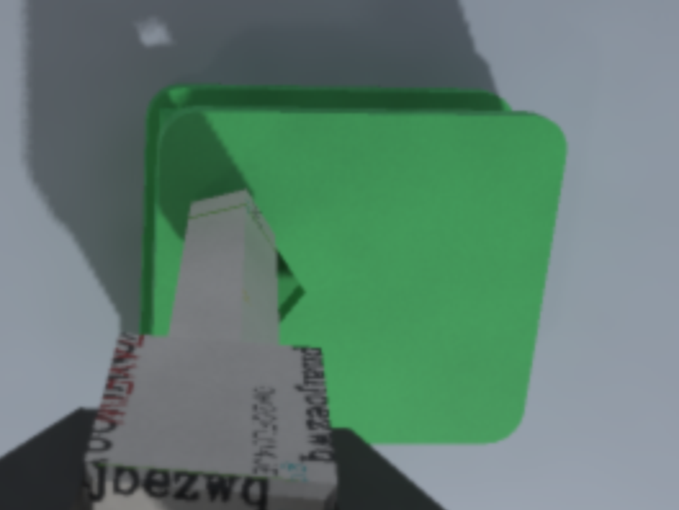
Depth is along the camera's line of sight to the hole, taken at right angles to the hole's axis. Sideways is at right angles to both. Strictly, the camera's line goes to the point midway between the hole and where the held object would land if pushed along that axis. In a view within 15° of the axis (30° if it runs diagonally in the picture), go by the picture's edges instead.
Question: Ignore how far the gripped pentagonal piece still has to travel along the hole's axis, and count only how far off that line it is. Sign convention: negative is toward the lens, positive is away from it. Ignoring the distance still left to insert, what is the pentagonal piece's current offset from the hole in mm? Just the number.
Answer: -12.2

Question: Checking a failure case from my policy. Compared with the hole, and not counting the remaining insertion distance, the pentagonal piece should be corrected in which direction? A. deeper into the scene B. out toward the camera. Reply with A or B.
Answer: A

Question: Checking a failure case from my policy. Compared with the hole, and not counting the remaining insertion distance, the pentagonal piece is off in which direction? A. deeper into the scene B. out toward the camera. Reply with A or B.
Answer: B

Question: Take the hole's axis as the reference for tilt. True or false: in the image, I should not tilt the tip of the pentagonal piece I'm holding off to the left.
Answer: False

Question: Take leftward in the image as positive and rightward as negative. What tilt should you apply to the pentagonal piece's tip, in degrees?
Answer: 9.7°

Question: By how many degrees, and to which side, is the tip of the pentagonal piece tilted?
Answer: 9.7° to the right
